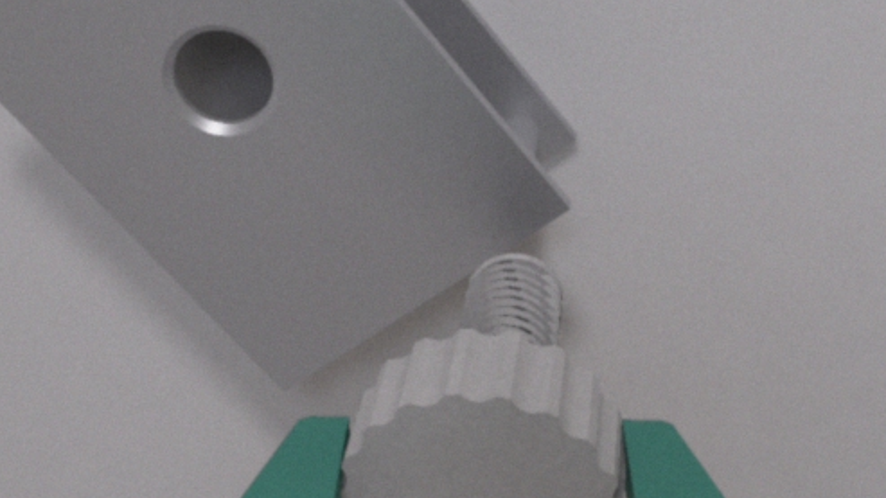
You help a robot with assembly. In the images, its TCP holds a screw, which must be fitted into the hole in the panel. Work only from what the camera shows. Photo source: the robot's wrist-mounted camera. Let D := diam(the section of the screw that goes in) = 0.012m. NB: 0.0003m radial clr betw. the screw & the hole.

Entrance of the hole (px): (220, 81)
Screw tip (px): (516, 291)
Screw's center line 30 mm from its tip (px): (489, 447)
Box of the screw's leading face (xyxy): [469, 252, 562, 330]
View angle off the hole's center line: 28 degrees
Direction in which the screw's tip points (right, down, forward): [0.11, -0.50, 0.86]
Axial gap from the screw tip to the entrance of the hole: 0.99 cm
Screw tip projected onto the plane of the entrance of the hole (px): (521, 251)
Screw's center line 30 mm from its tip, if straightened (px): (495, 441)
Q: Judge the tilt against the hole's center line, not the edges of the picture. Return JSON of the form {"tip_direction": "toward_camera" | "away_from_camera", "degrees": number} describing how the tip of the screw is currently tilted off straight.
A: {"tip_direction": "toward_camera", "degrees": 2}
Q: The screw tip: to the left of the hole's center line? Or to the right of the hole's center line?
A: Right
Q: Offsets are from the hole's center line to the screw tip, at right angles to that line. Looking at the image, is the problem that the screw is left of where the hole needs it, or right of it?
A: It's right of it.
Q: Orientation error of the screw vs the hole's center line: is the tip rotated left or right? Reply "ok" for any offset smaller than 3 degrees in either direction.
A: ok
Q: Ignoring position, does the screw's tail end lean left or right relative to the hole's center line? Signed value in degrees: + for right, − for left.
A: -1
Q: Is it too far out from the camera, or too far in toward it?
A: Too far out from the camera, 9.1 mm.
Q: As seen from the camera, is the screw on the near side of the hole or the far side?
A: far
